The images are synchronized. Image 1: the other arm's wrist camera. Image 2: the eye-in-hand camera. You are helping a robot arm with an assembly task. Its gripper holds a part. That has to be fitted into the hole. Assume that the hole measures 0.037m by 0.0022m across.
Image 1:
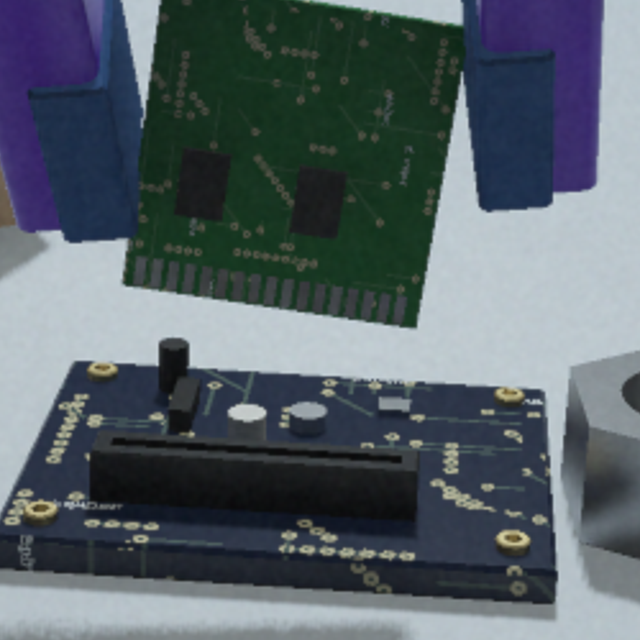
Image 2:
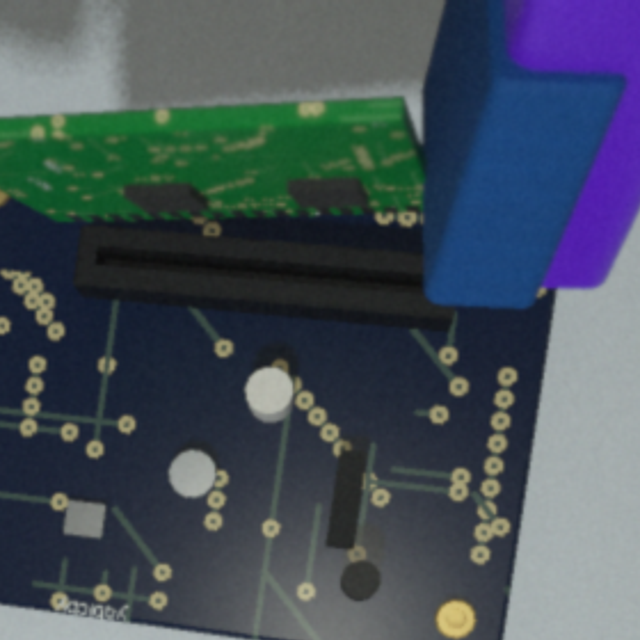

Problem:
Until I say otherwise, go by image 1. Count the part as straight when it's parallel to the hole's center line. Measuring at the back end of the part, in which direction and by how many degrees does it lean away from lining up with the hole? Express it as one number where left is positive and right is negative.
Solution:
-7°
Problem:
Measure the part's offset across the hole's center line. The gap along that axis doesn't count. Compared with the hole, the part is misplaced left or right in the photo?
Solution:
Right
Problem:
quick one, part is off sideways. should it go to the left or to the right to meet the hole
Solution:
to the left
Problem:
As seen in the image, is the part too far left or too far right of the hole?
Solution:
Too far right
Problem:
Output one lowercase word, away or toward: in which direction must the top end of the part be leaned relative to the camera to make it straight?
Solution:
toward
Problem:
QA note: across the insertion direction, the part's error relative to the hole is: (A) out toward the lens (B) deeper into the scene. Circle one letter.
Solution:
A
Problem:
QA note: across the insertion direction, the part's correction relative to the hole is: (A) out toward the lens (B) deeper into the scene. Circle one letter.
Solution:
B
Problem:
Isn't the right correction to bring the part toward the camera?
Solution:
No
